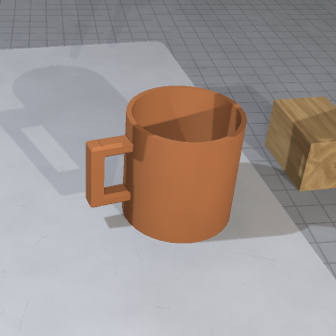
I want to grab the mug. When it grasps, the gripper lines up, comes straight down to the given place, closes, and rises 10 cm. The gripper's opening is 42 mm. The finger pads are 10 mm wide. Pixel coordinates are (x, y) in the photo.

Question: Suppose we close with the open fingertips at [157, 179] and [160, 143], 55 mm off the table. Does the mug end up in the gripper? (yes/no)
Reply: yes
